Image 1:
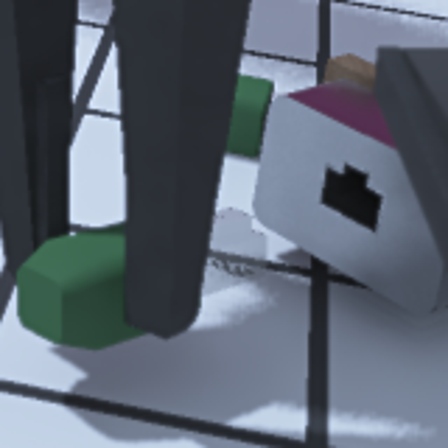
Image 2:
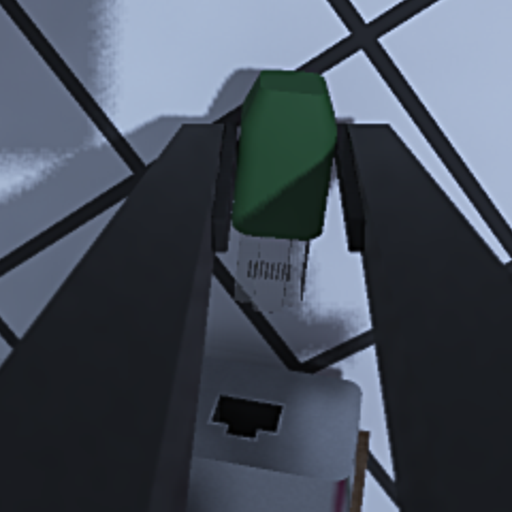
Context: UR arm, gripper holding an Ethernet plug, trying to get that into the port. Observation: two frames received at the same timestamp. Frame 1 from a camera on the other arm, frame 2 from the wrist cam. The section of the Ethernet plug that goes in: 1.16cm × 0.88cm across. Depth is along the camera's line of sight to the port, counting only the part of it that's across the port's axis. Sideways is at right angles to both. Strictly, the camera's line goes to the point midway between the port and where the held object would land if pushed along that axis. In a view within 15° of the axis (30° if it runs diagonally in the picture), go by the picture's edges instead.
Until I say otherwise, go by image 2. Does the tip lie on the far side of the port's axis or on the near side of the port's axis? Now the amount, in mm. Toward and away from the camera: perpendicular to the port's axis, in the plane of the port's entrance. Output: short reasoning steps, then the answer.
Image 2: tip at (267, 292), port at (247, 413)
Image 1: tip at (241, 244), port at (351, 199)
Let g be the gap along the axis, d the offset away from image 2's camera, and s the offset to the right in image 2
s ≈ 2.8 mm
In image 2 it looks 19.5 mm out along the axis: 0.74 g + 0.67 d - 0.01 s = 19.5
In image 1 it looks 0.8 mm across the axis (down is positive): 0.87 d - 0.49 s = 0.8
Solving: g = 24.1 mm, d = 2.5 mm
=> 2.5 mm to the far side
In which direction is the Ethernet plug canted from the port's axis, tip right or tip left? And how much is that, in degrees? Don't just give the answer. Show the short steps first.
Tip at (267, 292)
30 mm back along its center line: (286, 137)
If it were straight, that would be at (274, 135)
The difference has a component of 12.3 px right
At about 6.18 px/mm, that's 12.3 / 6.18 = 2.0 mm
Its back end leans asin(2.0 / 30) = 4° that way, so its tip points left
=> 4° left
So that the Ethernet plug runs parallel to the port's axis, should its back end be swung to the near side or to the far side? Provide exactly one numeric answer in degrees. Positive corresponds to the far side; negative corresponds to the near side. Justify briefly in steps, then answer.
If it were straight, the Ethernet plug would be seen about 55° from end-on
It's seen about 54° from end-on
Its back end leans 55 - 54 = 1° to the near side, so its tip points to the far side
=> 1
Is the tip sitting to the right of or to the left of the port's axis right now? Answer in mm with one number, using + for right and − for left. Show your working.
Tip at (267, 292), port at (247, 413)
Gap along the axis ≈ 24.0 mm
Pushed straight in, it lands at (263, 404)
Its miss has a component of 15.5 px right
Scale that way ≈ 5.49 px/mm
Offset = 15.5 / 5.49 = 2.8 mm
=> 2.8
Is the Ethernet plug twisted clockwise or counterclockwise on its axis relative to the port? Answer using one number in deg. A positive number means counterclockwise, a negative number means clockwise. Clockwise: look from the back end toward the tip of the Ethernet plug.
11
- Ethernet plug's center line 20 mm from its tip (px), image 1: (145, 273)
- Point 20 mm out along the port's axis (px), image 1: (272, 227)
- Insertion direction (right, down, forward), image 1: [0.73, -0.11, 0.67]
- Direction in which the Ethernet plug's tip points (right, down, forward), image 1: [0.77, -0.09, 0.63]
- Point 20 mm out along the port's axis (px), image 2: (250, 320)
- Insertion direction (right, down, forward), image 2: [-0.04, 0.94, 0.33]
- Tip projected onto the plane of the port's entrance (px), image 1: (336, 209)
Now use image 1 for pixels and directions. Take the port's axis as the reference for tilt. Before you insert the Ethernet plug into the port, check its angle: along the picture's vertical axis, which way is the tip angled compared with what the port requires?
Down
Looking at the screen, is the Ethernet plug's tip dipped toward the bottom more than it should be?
Yes
